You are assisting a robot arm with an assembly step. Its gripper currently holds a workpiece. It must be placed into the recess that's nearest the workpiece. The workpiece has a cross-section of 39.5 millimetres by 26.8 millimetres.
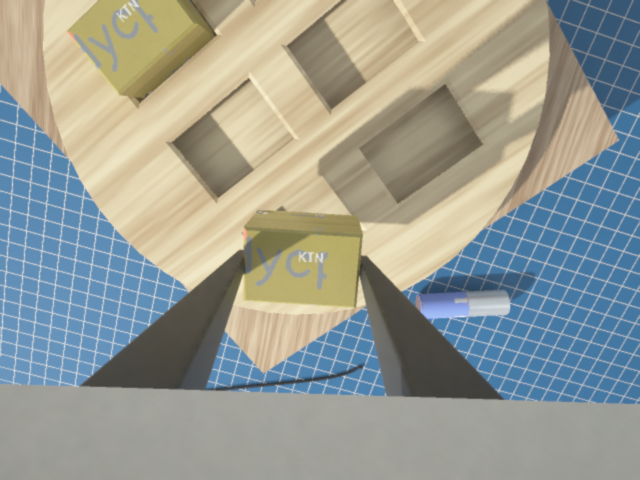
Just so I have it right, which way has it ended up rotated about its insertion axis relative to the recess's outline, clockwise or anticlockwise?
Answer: Clockwise

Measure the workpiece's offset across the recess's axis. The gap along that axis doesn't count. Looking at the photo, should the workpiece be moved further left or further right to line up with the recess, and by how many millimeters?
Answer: Further left, 2 mm

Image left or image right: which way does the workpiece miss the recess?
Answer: Image right

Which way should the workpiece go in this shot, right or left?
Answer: It should go left.
